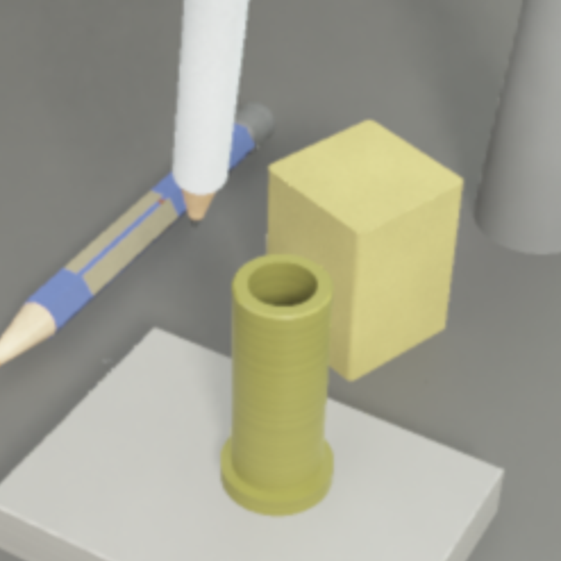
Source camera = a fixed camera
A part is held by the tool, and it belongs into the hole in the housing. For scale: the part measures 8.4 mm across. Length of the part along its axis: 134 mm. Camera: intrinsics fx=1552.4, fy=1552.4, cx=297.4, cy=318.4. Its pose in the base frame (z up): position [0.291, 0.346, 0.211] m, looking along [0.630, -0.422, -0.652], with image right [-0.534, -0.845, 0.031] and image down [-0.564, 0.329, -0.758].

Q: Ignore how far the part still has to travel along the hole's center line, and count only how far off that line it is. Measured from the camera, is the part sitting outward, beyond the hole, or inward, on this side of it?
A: Outward

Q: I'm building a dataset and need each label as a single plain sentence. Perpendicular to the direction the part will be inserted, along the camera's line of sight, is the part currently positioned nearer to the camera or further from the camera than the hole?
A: It is positioned further from the camera.

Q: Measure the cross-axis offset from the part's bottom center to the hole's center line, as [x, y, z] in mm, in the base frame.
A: [-12.8, -9.0, 0.0]

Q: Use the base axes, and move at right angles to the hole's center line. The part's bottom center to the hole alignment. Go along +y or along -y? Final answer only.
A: -y

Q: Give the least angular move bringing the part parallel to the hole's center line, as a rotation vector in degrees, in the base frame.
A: [6, 19, 0]

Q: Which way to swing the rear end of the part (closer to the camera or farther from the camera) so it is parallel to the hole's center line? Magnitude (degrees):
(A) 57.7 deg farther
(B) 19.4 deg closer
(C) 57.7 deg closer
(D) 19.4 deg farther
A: D

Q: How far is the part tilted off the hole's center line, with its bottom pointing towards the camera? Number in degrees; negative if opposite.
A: -19.4

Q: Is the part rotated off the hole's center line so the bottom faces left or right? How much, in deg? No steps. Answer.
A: left, 4.1 deg

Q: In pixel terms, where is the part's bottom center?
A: [194, 226]

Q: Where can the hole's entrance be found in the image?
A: [282, 284]

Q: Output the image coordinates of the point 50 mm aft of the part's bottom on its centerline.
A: [214, 22]

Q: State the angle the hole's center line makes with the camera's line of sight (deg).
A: 50.6 deg

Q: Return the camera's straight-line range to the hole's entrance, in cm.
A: 25.2 cm

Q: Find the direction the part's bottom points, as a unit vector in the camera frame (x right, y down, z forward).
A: [-0.11, 0.50, 0.86]

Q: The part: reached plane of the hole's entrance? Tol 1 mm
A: no

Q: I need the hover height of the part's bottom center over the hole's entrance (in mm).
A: 7 mm

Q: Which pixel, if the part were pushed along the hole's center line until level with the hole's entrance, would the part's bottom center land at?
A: [195, 258]

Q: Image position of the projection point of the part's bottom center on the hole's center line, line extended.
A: [283, 251]
